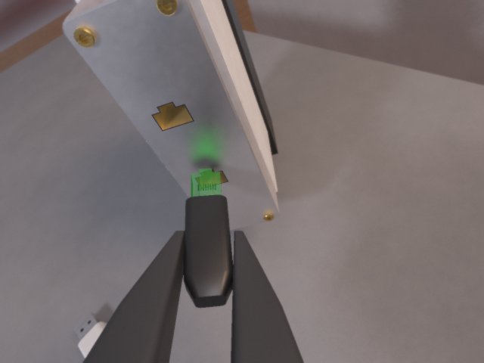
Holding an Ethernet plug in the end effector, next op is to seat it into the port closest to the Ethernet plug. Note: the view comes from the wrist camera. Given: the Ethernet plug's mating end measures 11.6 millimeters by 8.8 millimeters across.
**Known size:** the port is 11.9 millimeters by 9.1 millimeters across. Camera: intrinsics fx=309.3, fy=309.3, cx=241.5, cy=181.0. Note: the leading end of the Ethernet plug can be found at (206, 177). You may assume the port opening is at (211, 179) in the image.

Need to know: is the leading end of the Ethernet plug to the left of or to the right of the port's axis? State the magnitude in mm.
left, 2.4 mm
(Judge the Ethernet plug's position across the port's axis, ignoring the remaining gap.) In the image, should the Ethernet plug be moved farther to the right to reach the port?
Yes
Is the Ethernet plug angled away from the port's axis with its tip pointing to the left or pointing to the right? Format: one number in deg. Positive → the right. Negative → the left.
-2
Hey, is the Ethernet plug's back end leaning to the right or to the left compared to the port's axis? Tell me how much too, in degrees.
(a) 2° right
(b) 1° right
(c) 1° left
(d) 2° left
a
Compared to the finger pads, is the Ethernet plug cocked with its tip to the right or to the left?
left
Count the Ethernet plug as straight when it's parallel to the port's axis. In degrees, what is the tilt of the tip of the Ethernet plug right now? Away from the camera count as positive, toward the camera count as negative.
+2°
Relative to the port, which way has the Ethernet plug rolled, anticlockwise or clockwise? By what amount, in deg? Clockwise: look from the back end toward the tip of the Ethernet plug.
clockwise, 19°
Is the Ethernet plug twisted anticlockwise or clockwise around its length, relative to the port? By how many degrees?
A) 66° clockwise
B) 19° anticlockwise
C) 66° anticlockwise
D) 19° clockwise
D
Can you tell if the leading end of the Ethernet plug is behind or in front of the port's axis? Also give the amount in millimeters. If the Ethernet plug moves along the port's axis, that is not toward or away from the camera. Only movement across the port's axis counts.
in front, 5.3 mm
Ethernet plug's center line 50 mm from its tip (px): (210, 296)
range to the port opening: 13.5 cm
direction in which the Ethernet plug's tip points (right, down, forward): [-0.10, -0.73, 0.68]
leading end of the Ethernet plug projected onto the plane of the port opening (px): (206, 171)
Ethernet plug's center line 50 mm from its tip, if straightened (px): (203, 299)
